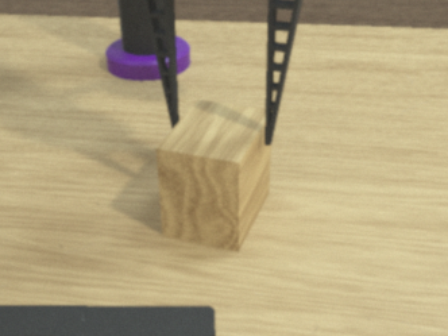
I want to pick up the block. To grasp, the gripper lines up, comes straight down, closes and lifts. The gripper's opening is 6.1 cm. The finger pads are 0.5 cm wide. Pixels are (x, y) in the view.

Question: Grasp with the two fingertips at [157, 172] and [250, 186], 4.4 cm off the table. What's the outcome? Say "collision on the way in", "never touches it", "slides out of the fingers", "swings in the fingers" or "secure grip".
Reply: secure grip
